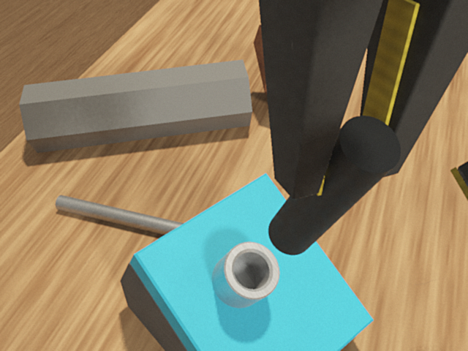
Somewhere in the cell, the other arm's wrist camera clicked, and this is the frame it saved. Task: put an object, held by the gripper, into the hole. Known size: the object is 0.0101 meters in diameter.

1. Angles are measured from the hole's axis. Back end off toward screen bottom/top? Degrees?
Toward screen top, 3°
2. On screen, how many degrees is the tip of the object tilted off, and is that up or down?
3°, down
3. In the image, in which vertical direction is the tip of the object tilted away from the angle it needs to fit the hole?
Down
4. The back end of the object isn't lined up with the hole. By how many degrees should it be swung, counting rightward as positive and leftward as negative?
+4°
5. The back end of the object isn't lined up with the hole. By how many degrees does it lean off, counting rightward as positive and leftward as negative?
-4°
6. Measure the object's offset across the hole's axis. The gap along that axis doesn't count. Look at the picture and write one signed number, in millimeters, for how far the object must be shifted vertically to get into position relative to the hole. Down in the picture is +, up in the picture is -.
-1 mm
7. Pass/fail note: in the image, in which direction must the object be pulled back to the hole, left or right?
Right
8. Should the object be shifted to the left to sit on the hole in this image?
No
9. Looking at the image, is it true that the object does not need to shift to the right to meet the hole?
No
